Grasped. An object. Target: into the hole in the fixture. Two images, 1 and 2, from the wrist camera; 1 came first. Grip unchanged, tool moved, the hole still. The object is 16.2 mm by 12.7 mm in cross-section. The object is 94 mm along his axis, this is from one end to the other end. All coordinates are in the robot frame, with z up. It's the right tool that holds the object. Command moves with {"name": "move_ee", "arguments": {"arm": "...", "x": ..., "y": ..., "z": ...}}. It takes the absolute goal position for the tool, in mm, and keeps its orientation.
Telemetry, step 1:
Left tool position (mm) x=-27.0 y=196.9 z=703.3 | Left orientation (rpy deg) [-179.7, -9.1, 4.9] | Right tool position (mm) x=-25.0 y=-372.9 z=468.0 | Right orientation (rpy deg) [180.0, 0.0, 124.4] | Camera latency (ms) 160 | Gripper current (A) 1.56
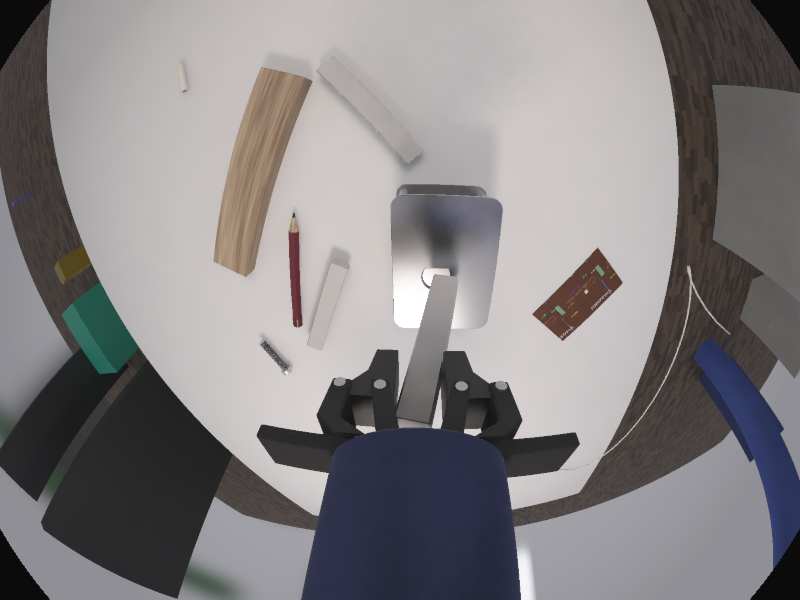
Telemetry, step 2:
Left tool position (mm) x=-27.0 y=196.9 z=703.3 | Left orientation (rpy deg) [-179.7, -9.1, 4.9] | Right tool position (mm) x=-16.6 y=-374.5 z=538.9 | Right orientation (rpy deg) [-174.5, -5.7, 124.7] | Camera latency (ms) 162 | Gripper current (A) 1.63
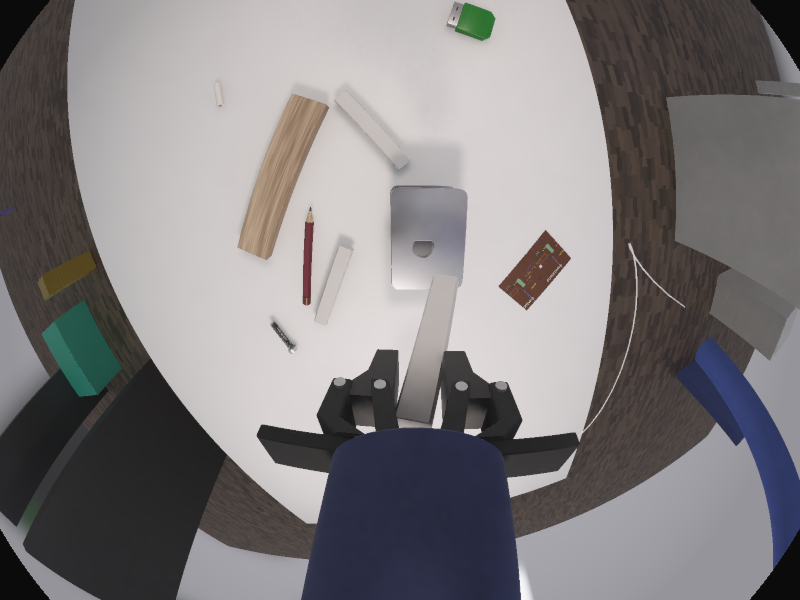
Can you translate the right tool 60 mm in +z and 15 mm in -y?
{"name": "move_ee", "arguments": {"arm": "right", "x": -16.6, "y": -389.5, "z": 598.9}}

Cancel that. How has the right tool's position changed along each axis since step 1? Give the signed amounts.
x=8.4 y=-1.6 z=70.9
